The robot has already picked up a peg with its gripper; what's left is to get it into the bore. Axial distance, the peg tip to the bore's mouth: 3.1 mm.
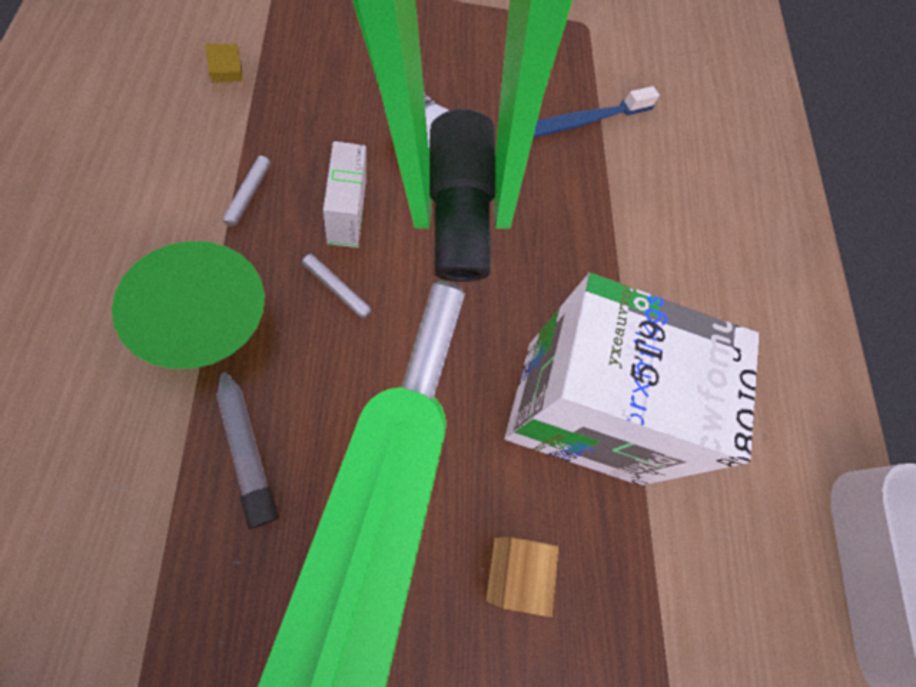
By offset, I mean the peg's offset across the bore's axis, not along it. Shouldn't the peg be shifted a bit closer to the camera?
No
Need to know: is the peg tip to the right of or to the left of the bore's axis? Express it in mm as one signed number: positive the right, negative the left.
-3.1
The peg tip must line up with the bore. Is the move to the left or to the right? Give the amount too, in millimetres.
3.1 mm right
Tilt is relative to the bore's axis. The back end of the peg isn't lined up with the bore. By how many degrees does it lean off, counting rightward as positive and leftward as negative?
-17°
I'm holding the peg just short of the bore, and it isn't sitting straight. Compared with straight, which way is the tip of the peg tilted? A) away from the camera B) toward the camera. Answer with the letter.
B
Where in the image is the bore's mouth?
(462, 274)
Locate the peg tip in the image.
(449, 284)
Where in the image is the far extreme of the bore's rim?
(462, 279)
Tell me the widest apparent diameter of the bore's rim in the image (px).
34
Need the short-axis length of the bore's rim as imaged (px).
10
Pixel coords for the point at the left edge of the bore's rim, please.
(445, 274)
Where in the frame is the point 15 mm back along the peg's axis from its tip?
(432, 343)
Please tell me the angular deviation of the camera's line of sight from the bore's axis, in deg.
74
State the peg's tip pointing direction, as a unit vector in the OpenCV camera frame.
[0.29, -0.96, 0.06]
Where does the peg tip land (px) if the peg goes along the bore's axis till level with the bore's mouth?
(449, 272)
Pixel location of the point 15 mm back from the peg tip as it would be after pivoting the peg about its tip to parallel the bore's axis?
(449, 345)
